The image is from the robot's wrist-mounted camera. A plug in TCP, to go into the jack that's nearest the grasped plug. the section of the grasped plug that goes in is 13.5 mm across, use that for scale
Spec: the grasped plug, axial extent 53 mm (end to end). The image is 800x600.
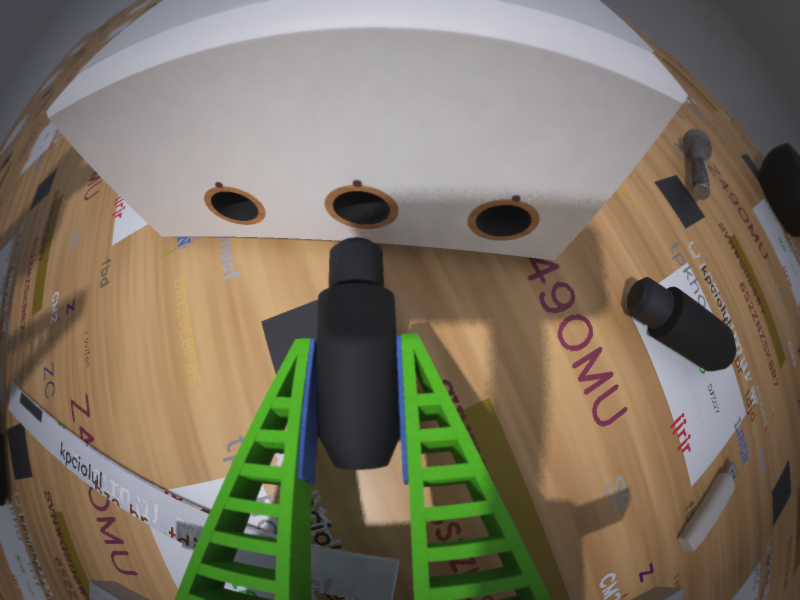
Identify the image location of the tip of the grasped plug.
(356,246)
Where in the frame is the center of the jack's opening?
(361,208)
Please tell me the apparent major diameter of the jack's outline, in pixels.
58 px
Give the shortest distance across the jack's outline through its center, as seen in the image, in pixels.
33 px
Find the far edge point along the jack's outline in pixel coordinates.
(358,224)
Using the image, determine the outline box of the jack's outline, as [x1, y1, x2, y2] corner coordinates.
[332, 190, 390, 224]
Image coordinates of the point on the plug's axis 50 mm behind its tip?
(360,454)
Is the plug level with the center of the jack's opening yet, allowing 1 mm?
no
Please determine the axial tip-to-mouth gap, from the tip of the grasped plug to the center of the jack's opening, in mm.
6 mm
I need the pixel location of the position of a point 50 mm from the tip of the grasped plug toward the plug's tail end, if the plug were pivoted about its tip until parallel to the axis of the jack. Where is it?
(329,452)
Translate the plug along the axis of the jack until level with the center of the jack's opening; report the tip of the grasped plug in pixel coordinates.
(359,227)
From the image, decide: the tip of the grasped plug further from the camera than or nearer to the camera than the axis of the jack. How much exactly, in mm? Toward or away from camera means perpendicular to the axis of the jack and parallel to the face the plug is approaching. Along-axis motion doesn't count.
further, 8 mm
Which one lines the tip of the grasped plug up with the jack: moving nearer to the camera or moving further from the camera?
nearer
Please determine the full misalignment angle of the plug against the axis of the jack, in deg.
8°
